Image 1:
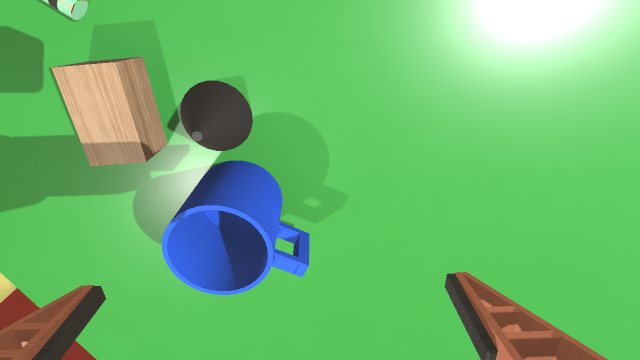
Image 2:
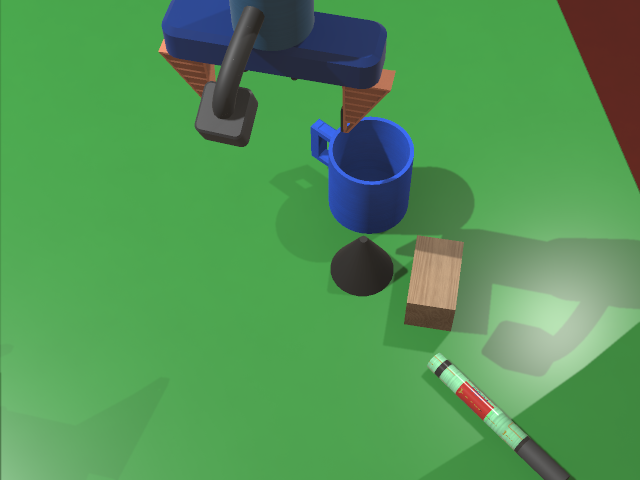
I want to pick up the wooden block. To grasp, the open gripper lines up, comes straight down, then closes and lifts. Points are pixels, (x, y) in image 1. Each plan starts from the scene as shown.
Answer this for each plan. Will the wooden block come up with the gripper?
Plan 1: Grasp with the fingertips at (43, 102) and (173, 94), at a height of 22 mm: Yes.
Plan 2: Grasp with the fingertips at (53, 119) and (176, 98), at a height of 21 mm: Yes.
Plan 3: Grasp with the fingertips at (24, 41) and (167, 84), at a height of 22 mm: No.
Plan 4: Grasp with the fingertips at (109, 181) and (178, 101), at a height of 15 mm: No.
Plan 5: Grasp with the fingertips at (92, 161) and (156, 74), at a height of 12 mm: Yes.
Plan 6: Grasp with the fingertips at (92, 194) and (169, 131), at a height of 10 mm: No.
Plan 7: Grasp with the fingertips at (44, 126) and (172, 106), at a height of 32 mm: Yes.
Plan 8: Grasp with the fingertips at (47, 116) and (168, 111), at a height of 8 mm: Yes.
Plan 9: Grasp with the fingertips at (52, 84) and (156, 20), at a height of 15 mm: No.
